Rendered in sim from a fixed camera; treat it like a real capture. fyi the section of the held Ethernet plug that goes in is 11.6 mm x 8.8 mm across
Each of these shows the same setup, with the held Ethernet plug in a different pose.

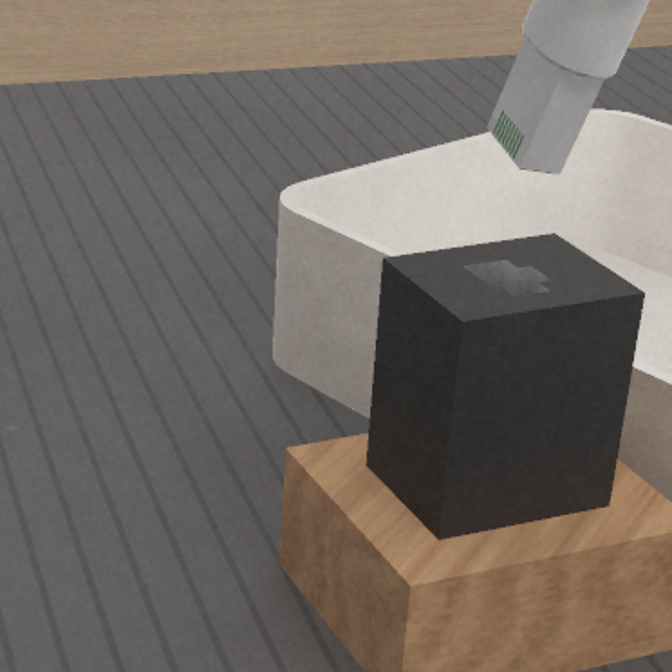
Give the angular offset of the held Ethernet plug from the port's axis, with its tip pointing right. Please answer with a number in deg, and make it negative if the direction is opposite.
-16
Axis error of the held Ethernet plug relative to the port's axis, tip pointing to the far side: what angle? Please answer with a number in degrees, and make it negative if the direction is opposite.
3
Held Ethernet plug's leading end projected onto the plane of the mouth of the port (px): (506, 278)
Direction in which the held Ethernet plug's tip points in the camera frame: [-0.27, 0.75, 0.60]
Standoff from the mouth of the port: 18.9 mm

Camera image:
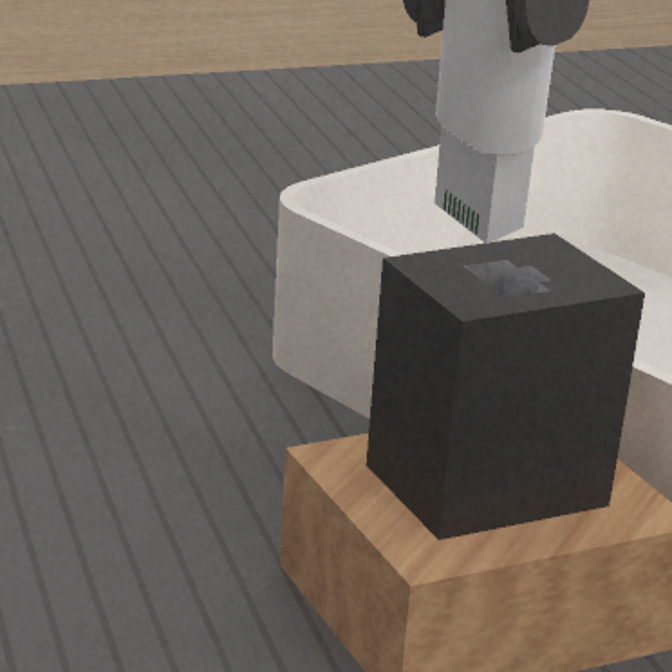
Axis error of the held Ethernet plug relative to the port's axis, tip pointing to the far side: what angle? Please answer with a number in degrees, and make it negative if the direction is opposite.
16
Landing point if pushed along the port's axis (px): (471, 282)
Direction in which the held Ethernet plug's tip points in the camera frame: [0.05, 0.68, 0.73]
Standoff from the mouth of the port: 10.0 mm

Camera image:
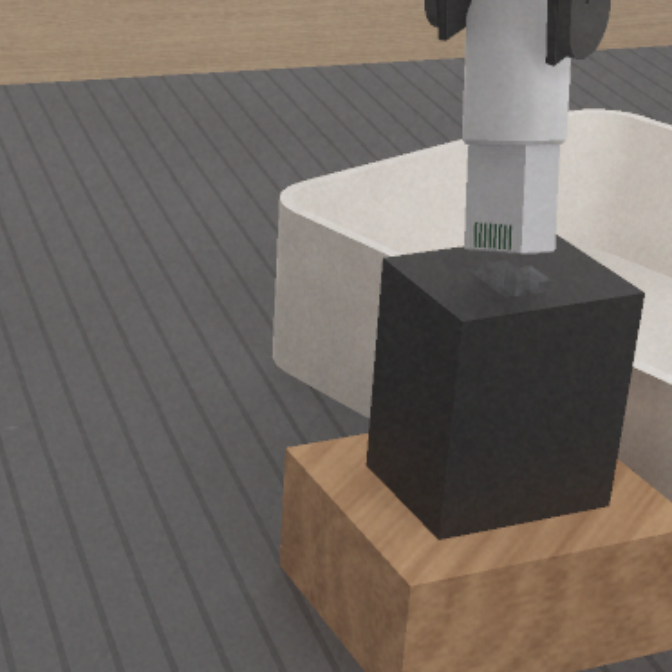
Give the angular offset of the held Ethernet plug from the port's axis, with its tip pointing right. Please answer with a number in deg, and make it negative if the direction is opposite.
4
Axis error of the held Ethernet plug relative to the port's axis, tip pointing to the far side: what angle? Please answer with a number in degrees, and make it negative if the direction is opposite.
-17
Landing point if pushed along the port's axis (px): (505, 278)
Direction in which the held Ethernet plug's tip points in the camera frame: [0.01, 0.97, 0.24]
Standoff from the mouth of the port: 4.3 mm

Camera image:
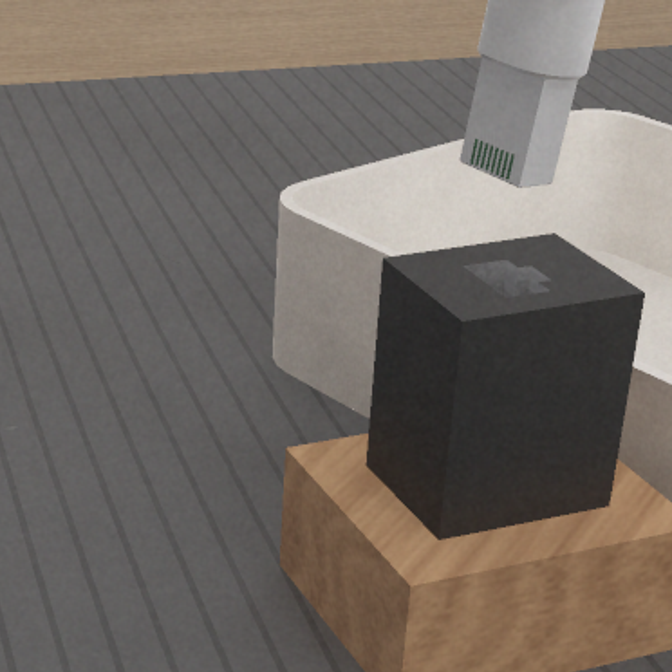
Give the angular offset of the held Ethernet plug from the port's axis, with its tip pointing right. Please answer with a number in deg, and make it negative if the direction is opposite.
-6
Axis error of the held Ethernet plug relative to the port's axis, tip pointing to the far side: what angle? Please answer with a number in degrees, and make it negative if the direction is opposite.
-4
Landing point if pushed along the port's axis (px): (491, 286)
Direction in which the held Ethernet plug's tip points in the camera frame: [-0.13, 0.87, 0.48]
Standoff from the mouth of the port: 16.9 mm

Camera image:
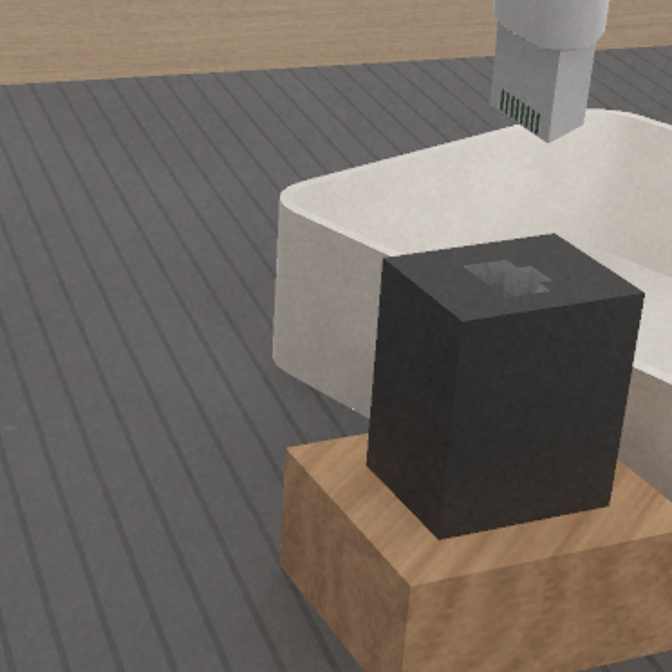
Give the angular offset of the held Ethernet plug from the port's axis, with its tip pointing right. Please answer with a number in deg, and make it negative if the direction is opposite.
0
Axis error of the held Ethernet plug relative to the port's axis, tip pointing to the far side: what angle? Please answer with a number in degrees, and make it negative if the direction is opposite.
19
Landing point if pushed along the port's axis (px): (516, 276)
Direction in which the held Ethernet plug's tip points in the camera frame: [0.07, 0.64, 0.76]
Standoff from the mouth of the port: 23.9 mm
